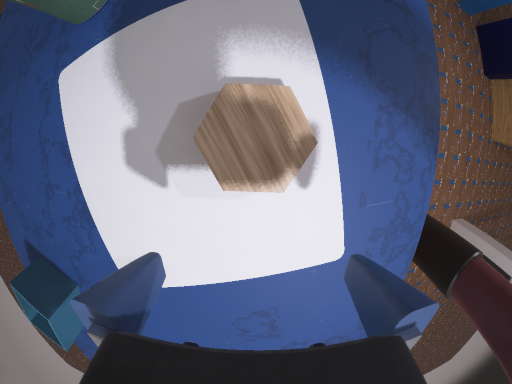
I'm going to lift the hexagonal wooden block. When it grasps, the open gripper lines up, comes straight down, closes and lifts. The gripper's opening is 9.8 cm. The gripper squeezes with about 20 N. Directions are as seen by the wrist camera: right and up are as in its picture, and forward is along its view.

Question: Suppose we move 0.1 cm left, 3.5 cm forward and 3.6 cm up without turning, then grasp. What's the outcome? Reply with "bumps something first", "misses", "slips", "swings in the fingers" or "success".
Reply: misses

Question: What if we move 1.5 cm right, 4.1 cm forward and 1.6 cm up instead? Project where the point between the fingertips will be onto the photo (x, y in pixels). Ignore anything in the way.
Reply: (276, 226)

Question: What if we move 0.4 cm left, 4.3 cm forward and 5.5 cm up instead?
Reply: (249, 170)

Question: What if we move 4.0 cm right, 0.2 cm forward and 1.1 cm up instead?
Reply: (330, 246)

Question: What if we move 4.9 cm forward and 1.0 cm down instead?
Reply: (255, 259)

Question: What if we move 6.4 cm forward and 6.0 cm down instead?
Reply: (255, 307)

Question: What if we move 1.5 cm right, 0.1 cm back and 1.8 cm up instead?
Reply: (285, 236)

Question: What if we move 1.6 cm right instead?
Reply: (287, 270)

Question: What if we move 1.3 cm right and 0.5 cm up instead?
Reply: (281, 262)
